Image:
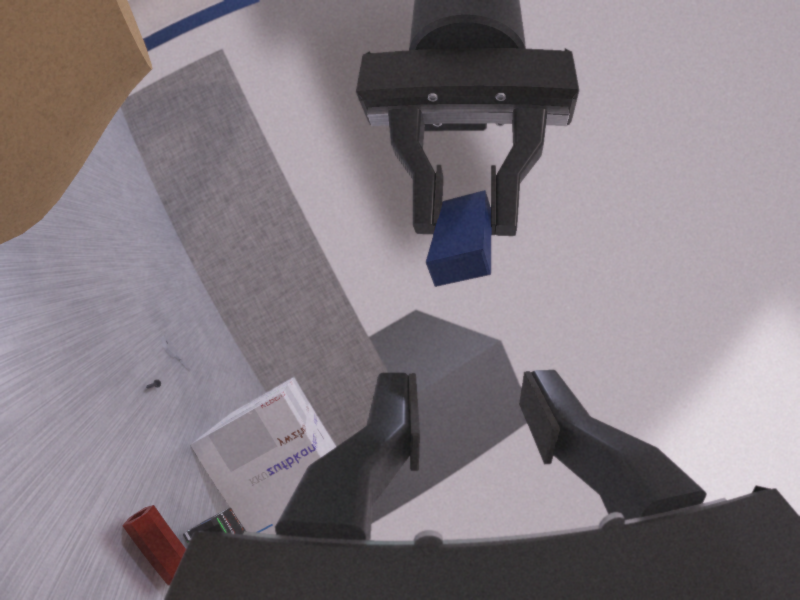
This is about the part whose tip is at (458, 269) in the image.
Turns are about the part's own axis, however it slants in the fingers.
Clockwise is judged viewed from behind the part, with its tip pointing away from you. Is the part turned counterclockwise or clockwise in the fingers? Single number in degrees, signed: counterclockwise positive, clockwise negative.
-16
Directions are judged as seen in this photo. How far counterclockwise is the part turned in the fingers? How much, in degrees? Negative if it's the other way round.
16
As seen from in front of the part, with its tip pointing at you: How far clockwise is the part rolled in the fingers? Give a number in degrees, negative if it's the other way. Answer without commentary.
-16
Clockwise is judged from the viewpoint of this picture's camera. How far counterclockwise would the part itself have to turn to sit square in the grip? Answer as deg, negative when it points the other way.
-16
